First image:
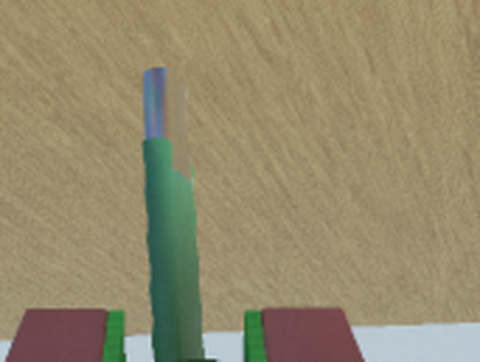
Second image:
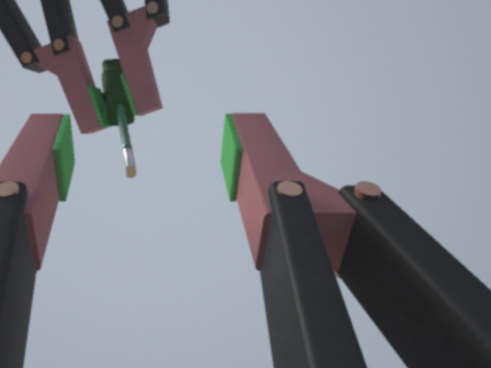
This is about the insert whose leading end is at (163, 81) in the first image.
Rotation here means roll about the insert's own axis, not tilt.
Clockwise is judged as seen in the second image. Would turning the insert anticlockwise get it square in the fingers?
Yes

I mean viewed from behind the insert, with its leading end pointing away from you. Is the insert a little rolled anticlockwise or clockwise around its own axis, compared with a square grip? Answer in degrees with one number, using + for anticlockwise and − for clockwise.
19.6

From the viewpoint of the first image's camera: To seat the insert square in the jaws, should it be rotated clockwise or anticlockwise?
Clockwise

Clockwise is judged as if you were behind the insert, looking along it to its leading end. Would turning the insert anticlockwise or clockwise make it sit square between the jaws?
Clockwise
